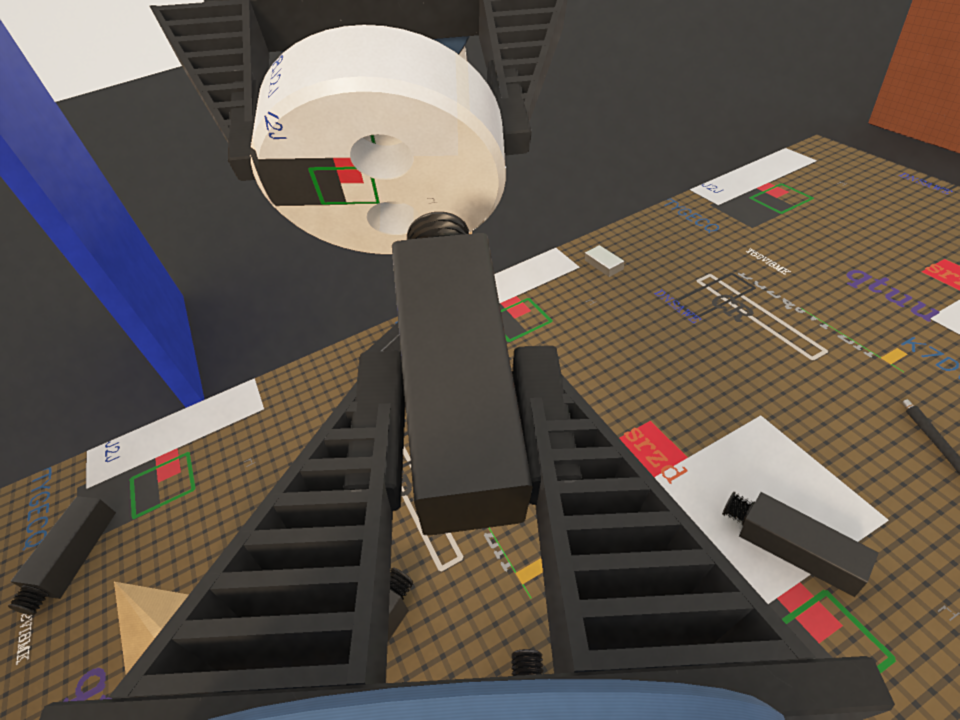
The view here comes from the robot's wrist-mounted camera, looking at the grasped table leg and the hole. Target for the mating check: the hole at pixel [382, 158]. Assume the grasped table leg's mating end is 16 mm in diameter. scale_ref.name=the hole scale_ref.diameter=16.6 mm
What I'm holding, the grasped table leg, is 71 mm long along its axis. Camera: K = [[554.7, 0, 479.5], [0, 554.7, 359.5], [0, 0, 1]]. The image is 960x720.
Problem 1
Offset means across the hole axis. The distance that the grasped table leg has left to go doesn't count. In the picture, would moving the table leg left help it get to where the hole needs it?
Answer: Yes
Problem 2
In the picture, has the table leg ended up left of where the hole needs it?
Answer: No
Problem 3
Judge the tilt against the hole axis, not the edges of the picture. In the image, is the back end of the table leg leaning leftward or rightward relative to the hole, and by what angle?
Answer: Rightward, 4°
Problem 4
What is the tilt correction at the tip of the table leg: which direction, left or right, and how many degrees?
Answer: Right, 4°
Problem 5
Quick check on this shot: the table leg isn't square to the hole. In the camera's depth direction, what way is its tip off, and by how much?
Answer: Away from the camera, 12°
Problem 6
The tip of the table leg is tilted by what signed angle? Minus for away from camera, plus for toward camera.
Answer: -12°
